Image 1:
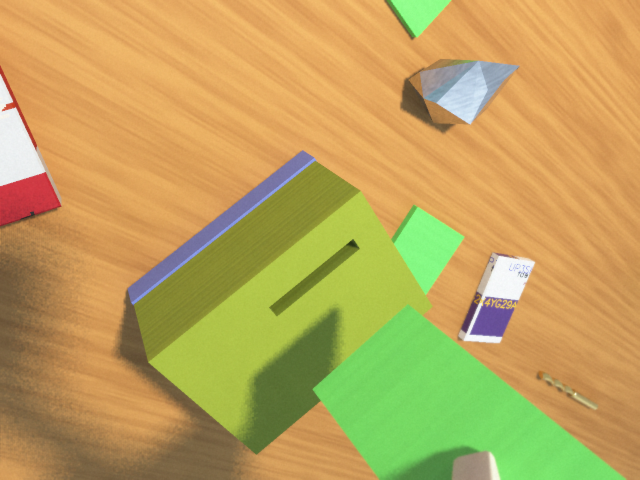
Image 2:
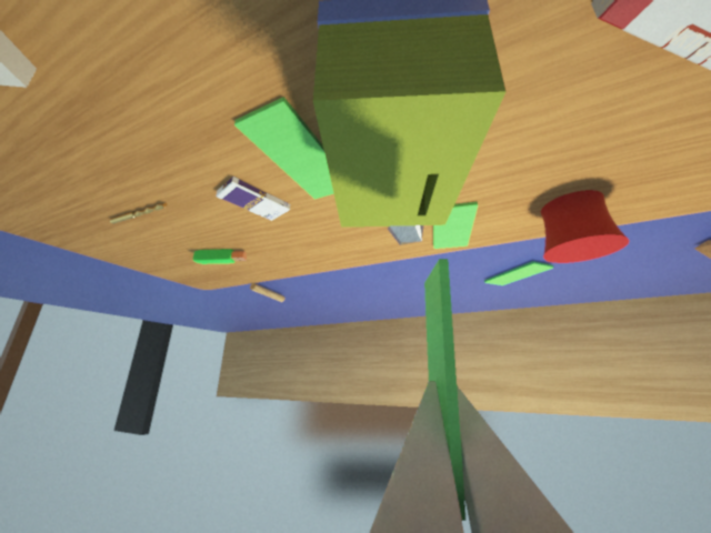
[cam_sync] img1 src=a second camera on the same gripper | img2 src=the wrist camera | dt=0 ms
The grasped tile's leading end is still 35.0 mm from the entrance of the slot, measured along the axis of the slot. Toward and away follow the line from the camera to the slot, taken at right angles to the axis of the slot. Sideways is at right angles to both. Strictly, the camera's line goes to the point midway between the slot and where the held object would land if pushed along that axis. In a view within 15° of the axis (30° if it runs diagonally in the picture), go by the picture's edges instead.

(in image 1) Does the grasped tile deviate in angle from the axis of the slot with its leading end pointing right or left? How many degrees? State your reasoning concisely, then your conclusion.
Leading end at (363, 349)
30 mm back along its center line: (441, 430)
If it were straight, that would be at (435, 433)
The difference has a component of 6.8 px right
At about 5.18 px/mm, that's 6.8 / 5.18 = 1.3 mm
Its tail end leans asin(1.3 / 30) = 2° that way, so its leading end points left
Final answer: 2 deg left

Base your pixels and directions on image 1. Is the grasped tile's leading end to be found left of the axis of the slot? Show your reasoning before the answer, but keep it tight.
Leading end at (363, 349), slot at (315, 277)
Gap along the axis ≈ 35.0 mm
Pushed straight in, it lands at (307, 284)
Its miss has a component of 9.8 px left
Scale that way ≈ 3.45 px/mm
Offset = 9.8 / 3.45 = 2.8 mm
Final answer: Yes
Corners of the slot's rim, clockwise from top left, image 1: (268, 307), (353, 238), (359, 248), (276, 316)
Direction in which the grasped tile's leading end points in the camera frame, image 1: [-0.44, -0.37, 0.82]
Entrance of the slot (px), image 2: (426, 197)
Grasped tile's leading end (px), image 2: (434, 272)
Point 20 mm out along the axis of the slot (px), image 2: (430, 239)
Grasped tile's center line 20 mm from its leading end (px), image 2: (437, 325)
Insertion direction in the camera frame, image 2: [0.01, -0.94, 0.35]
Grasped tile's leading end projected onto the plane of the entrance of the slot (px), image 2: (427, 193)

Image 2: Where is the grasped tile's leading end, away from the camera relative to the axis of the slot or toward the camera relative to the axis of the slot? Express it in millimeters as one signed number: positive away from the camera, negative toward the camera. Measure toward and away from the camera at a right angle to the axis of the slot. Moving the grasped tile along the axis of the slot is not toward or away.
-2.8

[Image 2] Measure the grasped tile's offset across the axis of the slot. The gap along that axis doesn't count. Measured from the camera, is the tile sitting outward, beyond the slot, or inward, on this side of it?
Inward
